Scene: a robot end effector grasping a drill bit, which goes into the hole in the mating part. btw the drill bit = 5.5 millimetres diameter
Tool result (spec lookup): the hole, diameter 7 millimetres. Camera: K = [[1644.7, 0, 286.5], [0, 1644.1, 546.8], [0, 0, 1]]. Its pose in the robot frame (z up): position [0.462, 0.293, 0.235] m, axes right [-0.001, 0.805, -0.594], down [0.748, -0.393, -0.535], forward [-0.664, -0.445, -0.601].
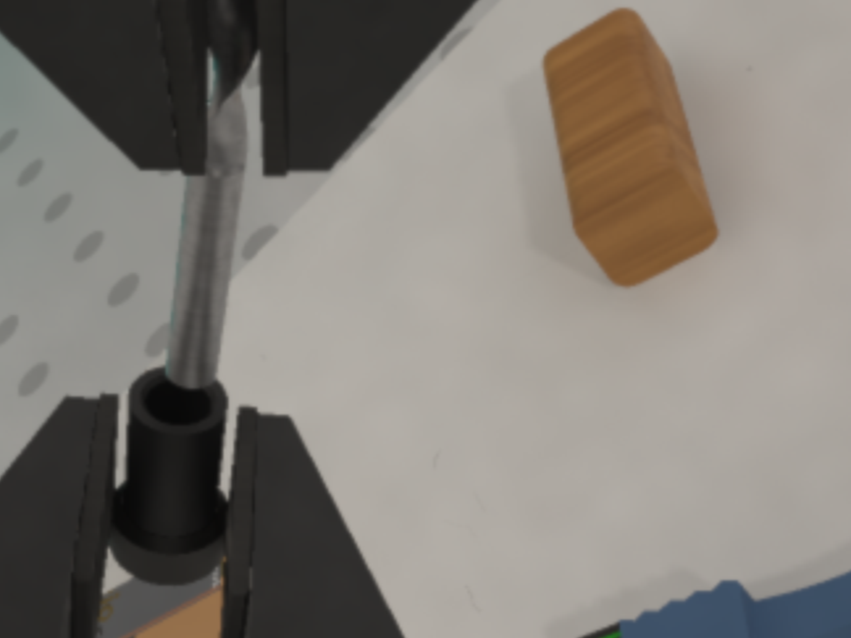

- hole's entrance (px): [178, 398]
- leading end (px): [190, 375]
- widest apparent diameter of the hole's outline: 66 px
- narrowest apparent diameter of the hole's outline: 45 px
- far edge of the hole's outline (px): [180, 376]
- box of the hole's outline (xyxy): [145, 376, 211, 422]
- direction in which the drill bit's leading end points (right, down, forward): [-0.14, 0.69, 0.71]
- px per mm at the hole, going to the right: 9.5
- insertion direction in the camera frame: [-0.10, 0.66, 0.74]
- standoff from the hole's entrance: 2.6 mm
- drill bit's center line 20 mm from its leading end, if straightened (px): [203, 221]
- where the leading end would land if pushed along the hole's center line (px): [189, 393]
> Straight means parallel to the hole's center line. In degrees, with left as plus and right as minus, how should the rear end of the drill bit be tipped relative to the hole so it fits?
+1.9°
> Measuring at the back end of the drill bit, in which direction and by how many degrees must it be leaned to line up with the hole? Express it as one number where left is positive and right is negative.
+1.9°
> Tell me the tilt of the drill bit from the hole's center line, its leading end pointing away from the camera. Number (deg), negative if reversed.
-2.5
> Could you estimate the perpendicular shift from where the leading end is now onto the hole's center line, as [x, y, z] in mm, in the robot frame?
[0.9, -0.8, 0.7]
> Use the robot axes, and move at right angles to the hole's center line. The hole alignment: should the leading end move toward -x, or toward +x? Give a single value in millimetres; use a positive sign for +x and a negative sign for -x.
0.9
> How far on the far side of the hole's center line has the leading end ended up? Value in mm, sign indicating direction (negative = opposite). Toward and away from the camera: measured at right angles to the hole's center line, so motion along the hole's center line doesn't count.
1.0
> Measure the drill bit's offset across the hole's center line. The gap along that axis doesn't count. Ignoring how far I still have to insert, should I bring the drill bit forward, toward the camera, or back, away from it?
I should bring it forward.
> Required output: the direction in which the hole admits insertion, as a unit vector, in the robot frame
[0.00, -0.67, -0.74]
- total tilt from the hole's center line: 3.2 deg
